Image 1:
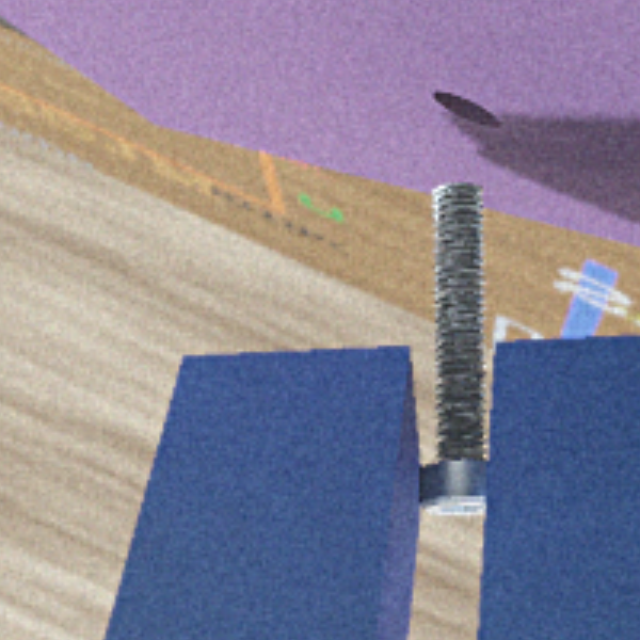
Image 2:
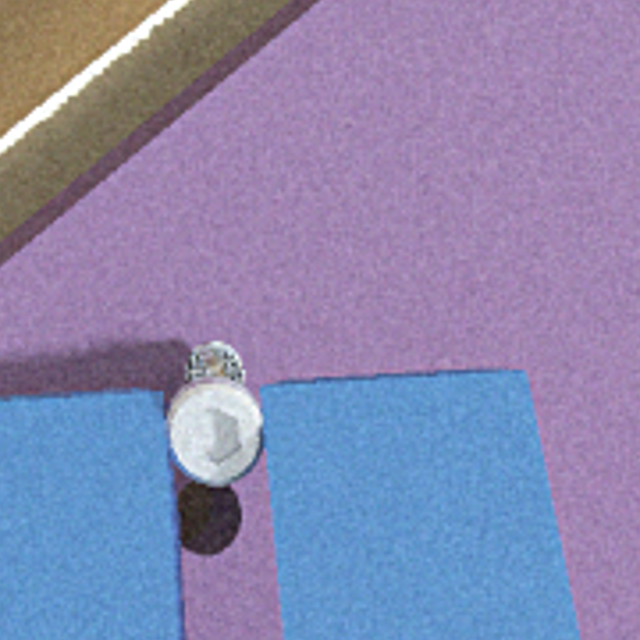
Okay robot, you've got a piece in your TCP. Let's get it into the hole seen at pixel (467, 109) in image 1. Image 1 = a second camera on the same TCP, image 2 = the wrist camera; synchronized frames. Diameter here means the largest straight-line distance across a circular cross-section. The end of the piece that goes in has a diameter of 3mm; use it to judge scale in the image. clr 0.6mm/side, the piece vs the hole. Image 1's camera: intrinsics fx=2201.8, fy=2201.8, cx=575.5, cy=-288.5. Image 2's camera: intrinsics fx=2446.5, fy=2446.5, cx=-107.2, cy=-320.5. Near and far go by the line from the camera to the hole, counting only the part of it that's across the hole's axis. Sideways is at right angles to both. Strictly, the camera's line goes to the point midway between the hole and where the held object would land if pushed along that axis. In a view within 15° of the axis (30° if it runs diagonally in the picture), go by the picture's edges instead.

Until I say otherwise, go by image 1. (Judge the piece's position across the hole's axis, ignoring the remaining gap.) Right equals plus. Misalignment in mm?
1.4 mm

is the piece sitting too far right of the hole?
yes

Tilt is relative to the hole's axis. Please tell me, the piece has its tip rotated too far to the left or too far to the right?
Too far to the left.

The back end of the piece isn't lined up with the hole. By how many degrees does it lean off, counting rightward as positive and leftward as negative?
+25°

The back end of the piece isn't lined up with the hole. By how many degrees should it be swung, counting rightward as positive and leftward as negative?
-25°

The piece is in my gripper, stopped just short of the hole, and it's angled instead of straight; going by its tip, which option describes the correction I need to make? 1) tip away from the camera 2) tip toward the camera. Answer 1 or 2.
2

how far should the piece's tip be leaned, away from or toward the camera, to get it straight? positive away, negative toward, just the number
-6°

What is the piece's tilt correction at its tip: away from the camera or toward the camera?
The tip needs 6° toward the camera.

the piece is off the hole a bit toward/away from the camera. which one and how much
away, 8.0 mm

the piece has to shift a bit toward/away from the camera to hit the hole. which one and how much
toward, 8.0 mm
